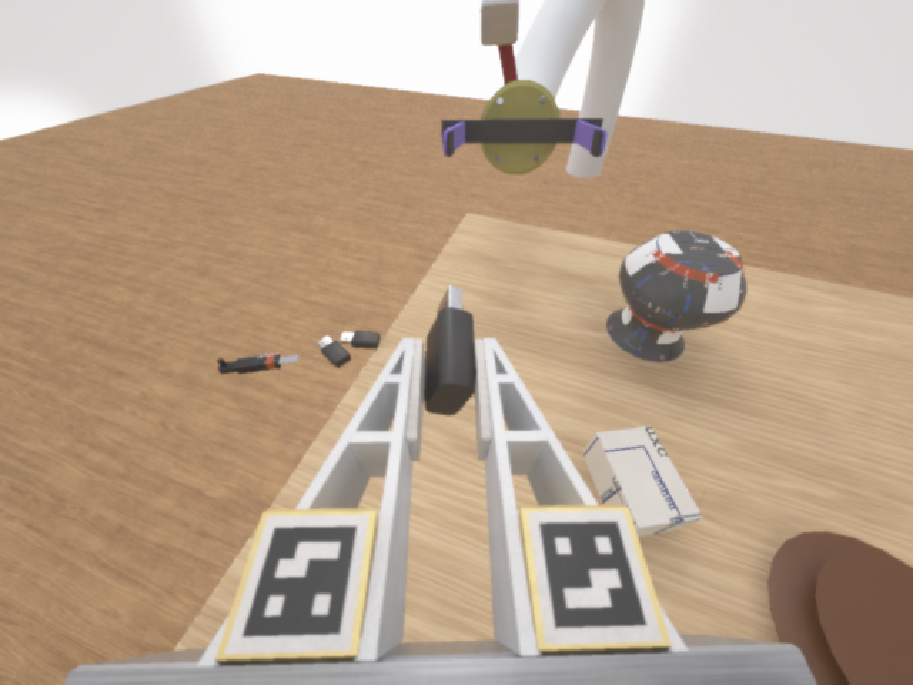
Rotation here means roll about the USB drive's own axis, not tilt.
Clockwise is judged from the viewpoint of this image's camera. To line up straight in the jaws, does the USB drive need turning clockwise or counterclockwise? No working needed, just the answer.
Counterclockwise

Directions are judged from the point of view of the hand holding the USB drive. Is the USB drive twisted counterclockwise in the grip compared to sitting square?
No

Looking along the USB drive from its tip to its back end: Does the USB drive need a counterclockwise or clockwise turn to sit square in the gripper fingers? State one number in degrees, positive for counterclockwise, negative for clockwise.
-20
